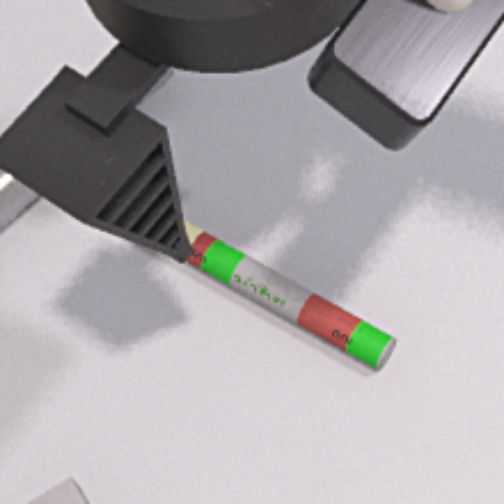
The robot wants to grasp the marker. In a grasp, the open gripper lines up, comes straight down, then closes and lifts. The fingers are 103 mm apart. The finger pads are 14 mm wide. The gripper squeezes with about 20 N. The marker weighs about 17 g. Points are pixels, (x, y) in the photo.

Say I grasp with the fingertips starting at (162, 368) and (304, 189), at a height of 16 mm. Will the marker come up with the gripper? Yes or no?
No
